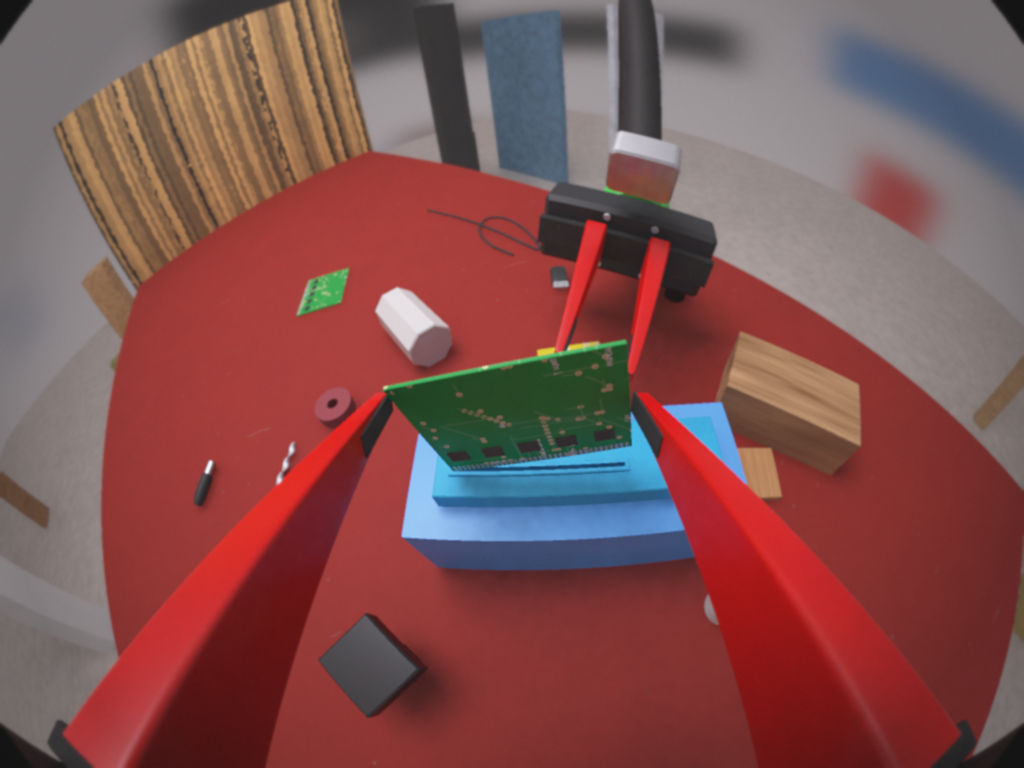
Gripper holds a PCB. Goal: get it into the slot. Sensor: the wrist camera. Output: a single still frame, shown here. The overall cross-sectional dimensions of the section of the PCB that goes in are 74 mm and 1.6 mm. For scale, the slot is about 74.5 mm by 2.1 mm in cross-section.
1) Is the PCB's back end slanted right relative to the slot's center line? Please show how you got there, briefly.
Leading end at [539, 459]
50 mm back along its center line: [502, 381]
If it were straight, that would be at [532, 377]
The difference has a component of 30.5 px left
At about 3.4 px/mm, that's 30.5 / 3.4 = 9.0 mm
Its back end leans asin(9.0 / 50) = 10° that way, so its leading end points right
Answer: No
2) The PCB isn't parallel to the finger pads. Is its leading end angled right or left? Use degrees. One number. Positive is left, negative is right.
-16
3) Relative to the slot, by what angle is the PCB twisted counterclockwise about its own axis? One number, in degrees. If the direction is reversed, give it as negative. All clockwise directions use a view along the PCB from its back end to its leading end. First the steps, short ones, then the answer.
Across its leading end, its midline runs from [456, 469] to [627, 445]
Matched to the slot, that would run from [457, 467] to [628, 447]
So it's rolled about 1° counterclockwise
Answer: 1
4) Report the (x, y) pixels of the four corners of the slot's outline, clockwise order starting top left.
[455, 467], [622, 461], [623, 466], [454, 471]
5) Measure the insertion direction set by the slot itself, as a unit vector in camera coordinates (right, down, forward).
[0.10, 0.64, 0.77]
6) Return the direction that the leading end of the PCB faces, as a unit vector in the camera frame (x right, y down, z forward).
[0.27, 0.61, 0.74]
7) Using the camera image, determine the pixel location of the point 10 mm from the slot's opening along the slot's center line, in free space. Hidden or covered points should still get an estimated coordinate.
[537, 456]
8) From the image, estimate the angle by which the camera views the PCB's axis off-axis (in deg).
30°
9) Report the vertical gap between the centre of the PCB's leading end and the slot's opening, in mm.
10.1 mm
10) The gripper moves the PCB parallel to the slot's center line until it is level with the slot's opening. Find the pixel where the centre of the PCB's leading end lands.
[540, 470]
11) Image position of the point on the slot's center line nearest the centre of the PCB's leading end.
[537, 456]
